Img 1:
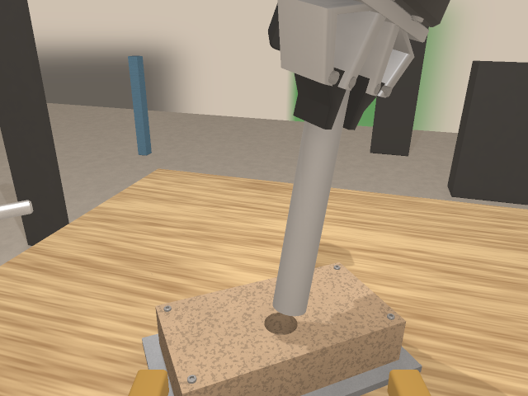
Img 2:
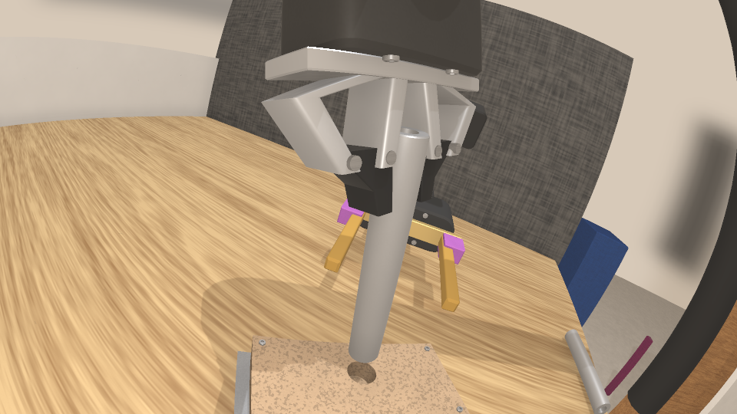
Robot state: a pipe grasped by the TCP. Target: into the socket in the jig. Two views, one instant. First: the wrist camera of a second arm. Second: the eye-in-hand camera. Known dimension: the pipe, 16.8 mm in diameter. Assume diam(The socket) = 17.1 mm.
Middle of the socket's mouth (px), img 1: (280, 323)
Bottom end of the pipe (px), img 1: (289, 306)
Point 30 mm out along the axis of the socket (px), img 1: (282, 273)
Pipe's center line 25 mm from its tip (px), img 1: (298, 260)
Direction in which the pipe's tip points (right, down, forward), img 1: [-0.15, 0.96, 0.25]
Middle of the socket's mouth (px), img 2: (361, 372)
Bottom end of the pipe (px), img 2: (363, 350)
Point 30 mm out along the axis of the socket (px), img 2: (378, 336)
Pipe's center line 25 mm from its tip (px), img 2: (370, 320)
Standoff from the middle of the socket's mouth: 13 mm
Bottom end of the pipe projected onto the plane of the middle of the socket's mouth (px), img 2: (357, 365)
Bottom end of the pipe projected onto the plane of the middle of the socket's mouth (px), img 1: (288, 328)
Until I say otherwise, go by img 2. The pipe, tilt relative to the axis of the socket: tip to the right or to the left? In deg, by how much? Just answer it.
6.7° right
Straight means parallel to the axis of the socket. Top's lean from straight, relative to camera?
8.9° toward the camera.
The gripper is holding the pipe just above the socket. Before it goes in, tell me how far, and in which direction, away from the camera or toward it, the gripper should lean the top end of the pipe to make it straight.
8.9 degrees, away from the camera
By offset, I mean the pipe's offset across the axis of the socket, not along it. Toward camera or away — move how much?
3 mm toward the camera.
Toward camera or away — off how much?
3 mm away from the camera.
